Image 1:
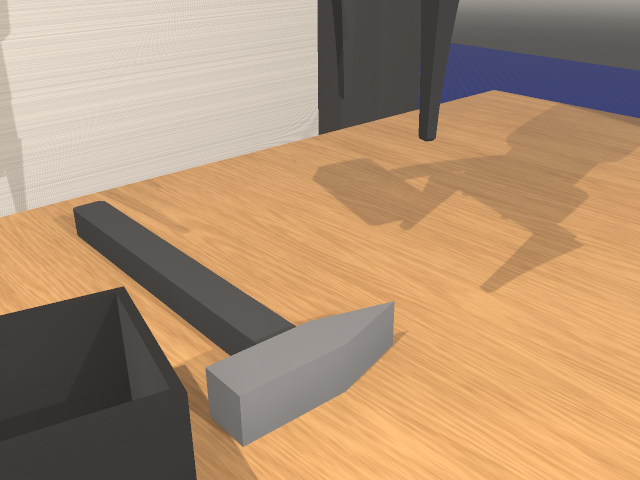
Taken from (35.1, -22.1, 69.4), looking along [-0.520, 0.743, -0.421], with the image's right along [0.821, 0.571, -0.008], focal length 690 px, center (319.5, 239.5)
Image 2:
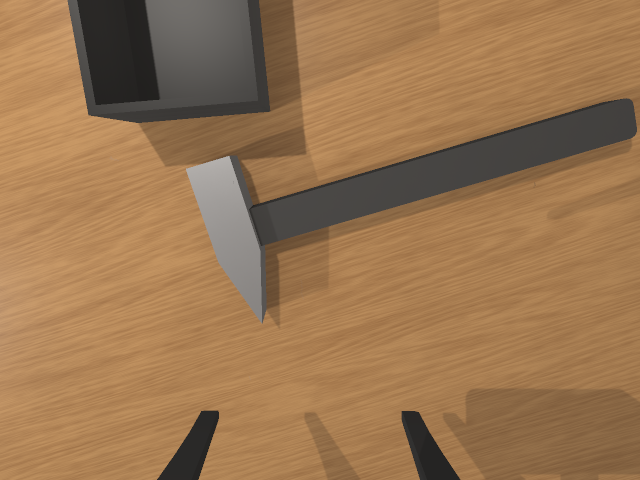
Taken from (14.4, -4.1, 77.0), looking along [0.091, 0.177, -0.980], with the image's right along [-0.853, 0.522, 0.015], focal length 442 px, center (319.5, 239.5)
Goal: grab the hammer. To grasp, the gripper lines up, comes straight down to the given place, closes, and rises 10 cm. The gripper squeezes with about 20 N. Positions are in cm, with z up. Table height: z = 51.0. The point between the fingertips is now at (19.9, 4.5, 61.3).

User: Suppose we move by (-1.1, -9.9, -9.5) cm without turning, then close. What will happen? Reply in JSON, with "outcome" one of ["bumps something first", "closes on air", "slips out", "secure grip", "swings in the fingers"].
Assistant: {"outcome": "secure grip"}

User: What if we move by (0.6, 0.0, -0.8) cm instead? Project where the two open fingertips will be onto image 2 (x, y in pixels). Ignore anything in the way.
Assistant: (211, 409) and (385, 409)

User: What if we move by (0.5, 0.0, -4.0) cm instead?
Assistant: (228, 369) and (377, 370)

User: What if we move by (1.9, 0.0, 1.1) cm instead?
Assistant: (169, 455) and (362, 456)

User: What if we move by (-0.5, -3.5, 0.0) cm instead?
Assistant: (179, 336) and (369, 338)
